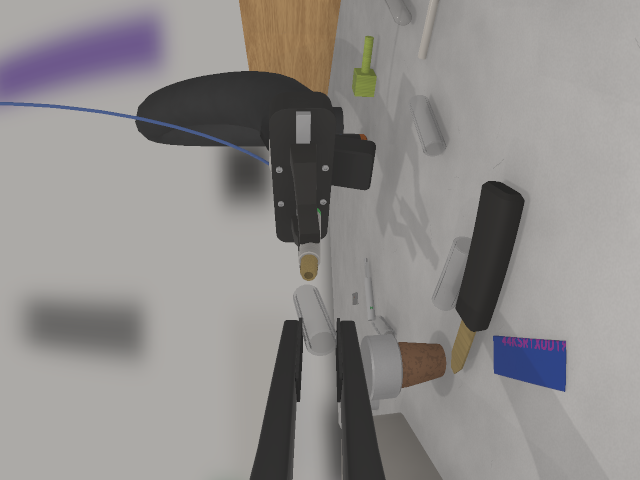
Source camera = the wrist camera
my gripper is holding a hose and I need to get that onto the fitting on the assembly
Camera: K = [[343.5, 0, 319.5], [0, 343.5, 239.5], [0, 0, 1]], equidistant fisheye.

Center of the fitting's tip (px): [308, 275]
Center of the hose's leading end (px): [306, 296]
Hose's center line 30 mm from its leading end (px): [318, 330]
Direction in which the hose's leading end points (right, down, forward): [-0.20, -0.33, 0.92]
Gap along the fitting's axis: 24.3 mm
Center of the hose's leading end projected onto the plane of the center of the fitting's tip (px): [307, 266]

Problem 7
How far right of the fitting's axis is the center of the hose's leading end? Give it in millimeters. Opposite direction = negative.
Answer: -0.6

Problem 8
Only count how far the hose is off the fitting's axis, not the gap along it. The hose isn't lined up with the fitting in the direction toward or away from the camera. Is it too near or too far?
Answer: Too near

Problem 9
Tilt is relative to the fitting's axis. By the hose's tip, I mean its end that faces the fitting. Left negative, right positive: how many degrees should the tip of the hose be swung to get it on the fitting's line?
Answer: 11°

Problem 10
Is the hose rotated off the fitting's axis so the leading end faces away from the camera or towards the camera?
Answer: Away

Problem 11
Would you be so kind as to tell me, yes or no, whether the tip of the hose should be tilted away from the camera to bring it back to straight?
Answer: No
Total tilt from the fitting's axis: 17 degrees
